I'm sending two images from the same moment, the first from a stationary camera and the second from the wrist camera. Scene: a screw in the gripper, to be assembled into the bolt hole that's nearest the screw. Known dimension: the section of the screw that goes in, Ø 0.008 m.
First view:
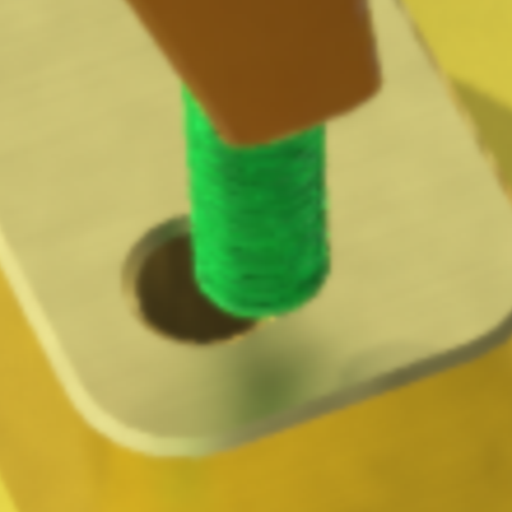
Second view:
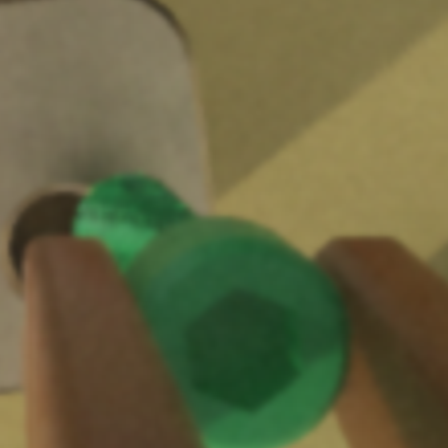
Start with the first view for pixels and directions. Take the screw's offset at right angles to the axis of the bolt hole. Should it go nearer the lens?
No
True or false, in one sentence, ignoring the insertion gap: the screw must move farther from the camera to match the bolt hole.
True, it must move farther from the camera.
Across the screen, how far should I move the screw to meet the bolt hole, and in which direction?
3.4 mm to the left
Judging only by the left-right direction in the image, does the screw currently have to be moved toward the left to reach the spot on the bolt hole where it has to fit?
Yes
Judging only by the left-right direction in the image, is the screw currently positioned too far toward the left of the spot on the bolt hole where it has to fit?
No
